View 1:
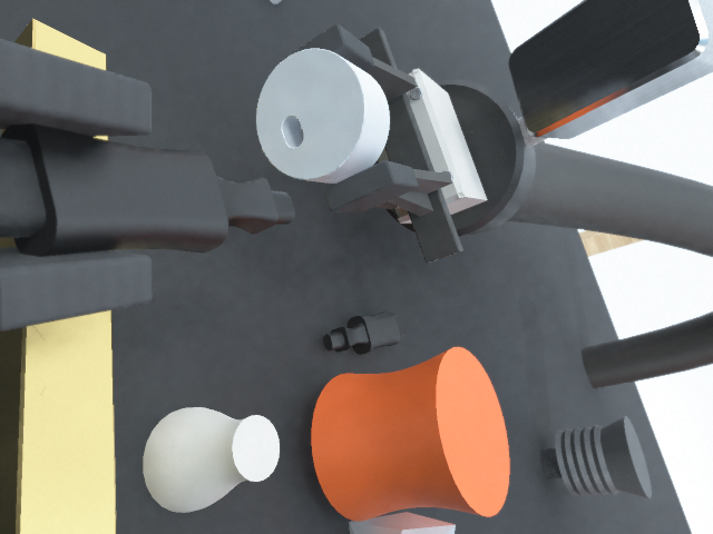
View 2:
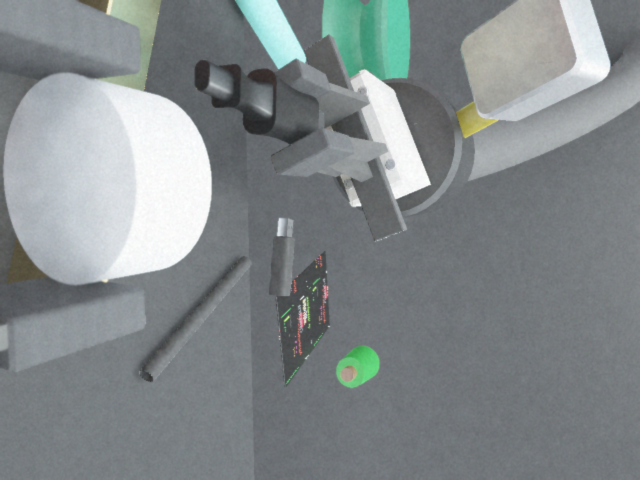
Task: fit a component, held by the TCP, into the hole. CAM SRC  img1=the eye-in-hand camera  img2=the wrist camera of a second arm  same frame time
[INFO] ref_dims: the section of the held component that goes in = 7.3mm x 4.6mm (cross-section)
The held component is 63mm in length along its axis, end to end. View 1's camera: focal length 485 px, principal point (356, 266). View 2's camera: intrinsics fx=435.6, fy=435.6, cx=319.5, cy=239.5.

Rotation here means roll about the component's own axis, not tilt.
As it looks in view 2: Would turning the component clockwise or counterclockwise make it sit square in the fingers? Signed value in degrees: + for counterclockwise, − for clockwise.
24
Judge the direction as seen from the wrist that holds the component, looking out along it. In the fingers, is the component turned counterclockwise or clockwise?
Counterclockwise
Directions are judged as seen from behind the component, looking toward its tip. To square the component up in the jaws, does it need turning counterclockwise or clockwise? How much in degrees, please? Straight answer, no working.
Clockwise, 24 degrees
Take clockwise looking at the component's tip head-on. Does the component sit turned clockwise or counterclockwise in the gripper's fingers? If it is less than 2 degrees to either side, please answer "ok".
Clockwise
